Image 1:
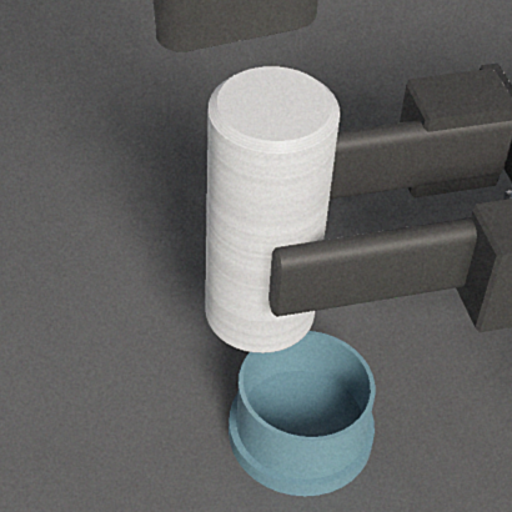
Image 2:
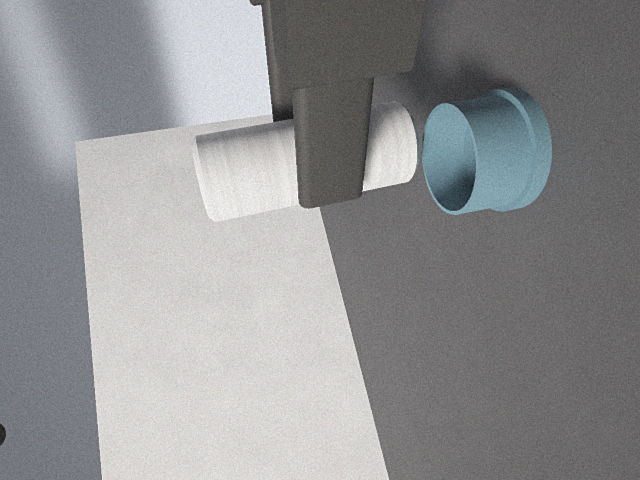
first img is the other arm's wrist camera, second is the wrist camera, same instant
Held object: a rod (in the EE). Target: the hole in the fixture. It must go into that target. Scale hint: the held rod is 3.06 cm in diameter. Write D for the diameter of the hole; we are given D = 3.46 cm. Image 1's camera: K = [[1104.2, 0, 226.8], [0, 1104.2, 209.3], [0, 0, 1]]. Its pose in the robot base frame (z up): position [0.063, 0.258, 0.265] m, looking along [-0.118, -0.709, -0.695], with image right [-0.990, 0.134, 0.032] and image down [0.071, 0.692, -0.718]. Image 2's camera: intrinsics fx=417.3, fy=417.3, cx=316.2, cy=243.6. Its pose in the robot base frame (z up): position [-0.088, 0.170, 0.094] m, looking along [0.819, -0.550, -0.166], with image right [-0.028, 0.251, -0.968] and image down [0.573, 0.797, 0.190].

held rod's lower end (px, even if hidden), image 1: [259, 313]
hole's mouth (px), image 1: [306, 383]
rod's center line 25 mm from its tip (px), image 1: [263, 253]
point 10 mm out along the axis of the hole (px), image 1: [310, 360]
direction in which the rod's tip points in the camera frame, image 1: [-0.02, 0.70, 0.72]
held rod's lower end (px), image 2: [403, 141]
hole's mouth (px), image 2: [446, 160]
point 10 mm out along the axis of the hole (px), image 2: [419, 165]
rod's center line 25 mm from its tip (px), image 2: [341, 153]
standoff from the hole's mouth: 4.8 mm
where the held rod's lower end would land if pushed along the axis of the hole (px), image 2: [415, 140]
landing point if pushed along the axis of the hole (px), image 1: [258, 324]
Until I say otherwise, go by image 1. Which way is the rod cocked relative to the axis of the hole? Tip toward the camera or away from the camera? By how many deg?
2° away
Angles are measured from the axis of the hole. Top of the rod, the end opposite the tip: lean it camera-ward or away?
Away
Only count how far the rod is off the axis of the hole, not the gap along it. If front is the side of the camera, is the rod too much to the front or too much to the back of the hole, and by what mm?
Too much to the back, 18.9 mm.
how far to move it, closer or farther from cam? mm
closer, 18.9 mm
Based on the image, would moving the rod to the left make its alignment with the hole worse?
Yes
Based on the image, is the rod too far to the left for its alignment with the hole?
Yes
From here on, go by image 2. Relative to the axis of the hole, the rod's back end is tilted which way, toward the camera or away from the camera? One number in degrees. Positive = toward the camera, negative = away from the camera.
1
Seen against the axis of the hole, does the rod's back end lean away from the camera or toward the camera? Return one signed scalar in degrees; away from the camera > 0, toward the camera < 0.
-1
